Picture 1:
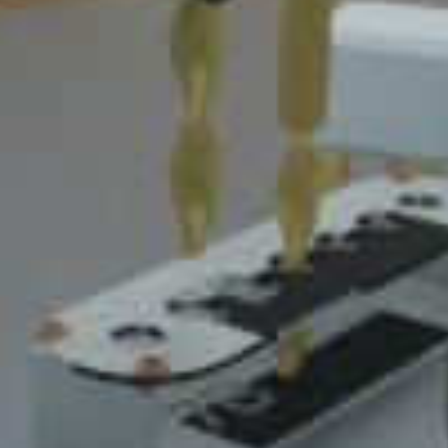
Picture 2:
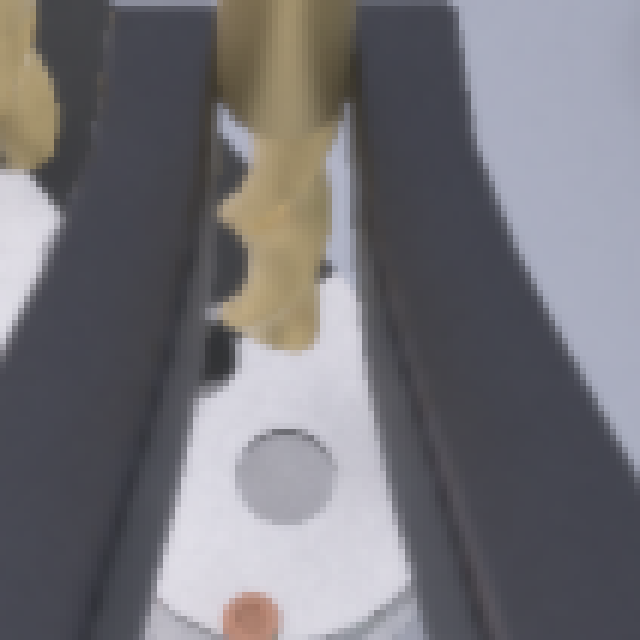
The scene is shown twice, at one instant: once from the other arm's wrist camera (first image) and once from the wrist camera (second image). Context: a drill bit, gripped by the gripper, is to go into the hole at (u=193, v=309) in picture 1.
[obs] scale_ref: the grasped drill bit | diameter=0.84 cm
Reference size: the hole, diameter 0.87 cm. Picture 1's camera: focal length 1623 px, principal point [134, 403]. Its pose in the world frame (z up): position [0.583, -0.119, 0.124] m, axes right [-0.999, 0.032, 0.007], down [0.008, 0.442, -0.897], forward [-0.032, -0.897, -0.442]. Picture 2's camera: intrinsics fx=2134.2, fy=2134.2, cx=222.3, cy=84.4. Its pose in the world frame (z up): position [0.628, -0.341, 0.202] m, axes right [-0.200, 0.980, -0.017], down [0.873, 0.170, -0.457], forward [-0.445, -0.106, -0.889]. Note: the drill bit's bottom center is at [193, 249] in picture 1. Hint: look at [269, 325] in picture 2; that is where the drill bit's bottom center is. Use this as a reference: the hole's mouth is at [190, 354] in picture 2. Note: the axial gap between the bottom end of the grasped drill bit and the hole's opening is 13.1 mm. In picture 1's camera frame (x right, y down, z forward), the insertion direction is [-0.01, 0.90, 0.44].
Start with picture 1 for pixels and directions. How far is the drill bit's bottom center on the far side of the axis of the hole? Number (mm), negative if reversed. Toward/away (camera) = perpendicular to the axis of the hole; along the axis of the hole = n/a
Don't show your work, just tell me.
-7.3

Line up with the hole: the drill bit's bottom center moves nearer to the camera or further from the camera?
further

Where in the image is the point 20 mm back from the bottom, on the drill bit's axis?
[196, 122]

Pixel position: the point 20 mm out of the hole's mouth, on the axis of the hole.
[196, 190]

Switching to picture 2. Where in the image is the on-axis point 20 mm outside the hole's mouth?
[183, 269]

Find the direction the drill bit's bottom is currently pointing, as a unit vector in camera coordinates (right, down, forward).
[0.00, 0.45, 0.89]

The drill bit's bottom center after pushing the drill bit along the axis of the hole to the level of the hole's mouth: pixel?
[269, 378]

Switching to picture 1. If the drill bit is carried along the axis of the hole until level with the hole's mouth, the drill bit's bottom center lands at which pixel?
[191, 327]

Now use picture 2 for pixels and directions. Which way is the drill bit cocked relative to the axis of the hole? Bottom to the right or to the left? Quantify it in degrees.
left, 1°
